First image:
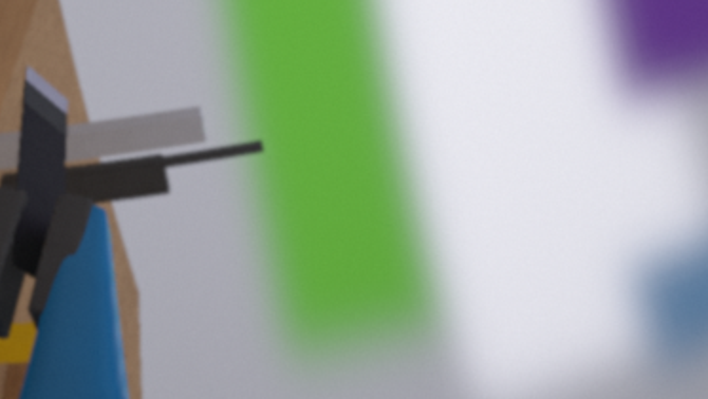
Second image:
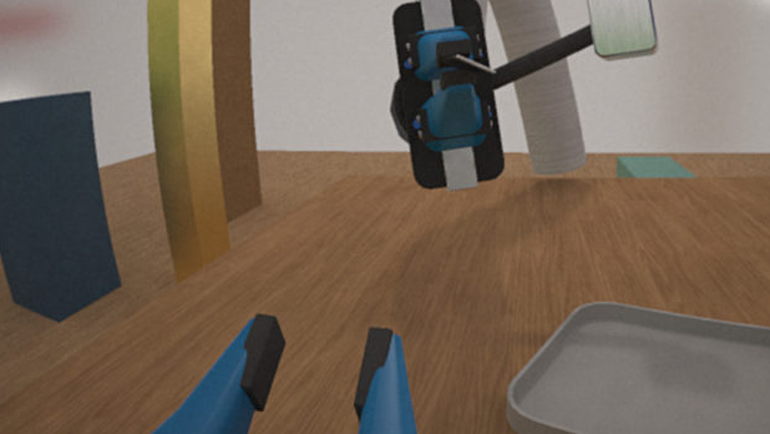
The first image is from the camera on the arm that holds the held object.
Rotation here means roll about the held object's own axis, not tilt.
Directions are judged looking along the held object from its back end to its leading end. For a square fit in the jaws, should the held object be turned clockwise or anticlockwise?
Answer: clockwise

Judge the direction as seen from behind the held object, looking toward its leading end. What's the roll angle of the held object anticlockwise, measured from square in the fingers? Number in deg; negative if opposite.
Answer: 29.0

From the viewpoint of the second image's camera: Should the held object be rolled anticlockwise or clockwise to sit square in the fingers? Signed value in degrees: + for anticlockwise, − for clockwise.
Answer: 29.0
